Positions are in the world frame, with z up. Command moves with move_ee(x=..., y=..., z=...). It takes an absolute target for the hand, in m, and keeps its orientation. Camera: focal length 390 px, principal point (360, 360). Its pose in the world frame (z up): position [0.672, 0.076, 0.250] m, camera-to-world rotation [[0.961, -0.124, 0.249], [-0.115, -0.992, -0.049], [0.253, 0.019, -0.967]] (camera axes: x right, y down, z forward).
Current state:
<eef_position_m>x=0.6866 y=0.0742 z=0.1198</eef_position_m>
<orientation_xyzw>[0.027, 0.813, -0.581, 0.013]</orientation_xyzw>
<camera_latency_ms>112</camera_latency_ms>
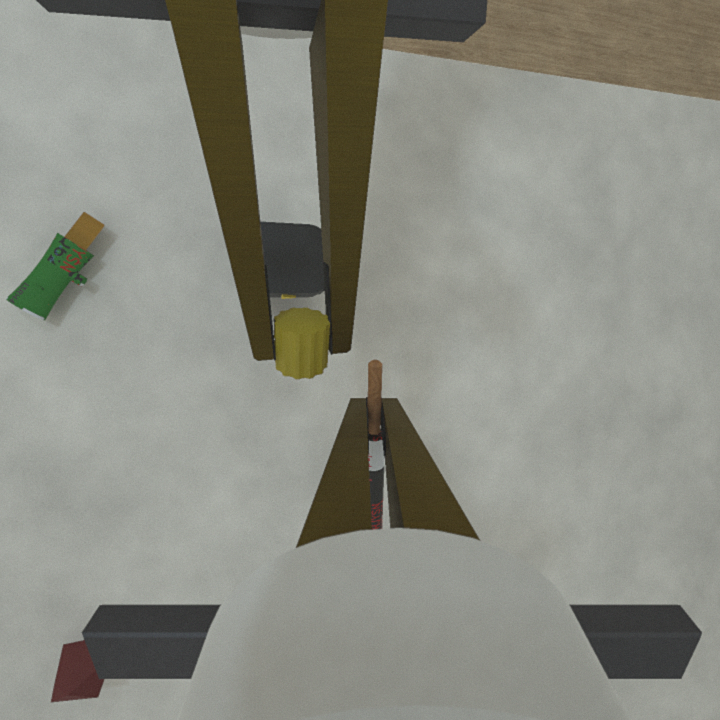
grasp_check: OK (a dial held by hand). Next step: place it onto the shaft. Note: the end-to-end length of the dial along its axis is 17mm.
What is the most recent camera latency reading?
112 ms

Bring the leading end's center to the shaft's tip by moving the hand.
move_ee(x=0.7131, y=0.0717, z=0.1187)
